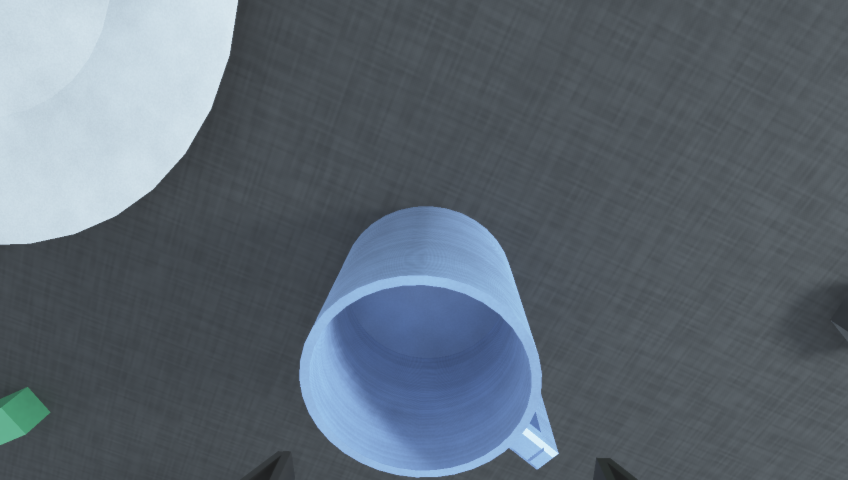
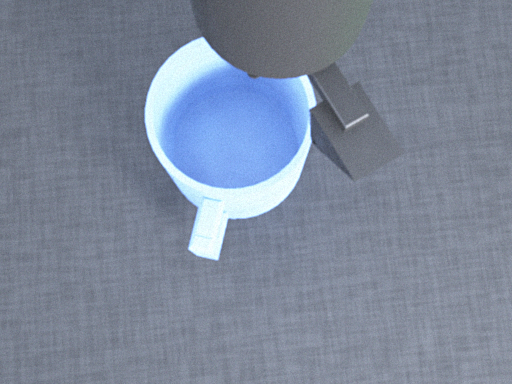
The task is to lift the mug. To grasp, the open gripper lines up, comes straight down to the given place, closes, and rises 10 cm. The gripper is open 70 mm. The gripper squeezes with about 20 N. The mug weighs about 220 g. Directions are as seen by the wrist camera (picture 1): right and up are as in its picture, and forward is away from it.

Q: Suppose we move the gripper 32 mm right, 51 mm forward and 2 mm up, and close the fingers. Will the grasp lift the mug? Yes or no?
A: No
